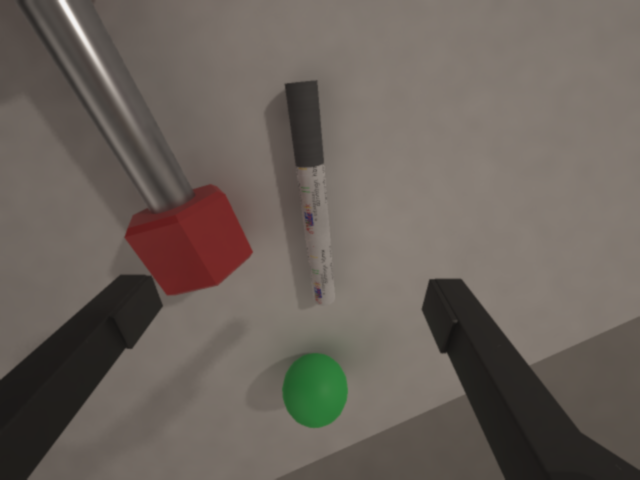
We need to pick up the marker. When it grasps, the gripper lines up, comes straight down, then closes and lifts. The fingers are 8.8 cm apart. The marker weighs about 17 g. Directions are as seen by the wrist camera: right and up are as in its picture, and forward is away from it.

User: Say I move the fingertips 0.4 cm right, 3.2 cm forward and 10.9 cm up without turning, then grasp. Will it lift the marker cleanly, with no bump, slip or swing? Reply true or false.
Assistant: false

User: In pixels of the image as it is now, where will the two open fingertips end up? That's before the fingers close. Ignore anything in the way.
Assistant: [210, 34] and [407, 35]

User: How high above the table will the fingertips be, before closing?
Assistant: 1.1 cm

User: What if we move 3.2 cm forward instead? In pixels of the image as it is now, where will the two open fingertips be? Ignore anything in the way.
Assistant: [200, 277] and [397, 279]

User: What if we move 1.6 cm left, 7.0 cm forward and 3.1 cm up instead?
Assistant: [201, 215] and [351, 216]
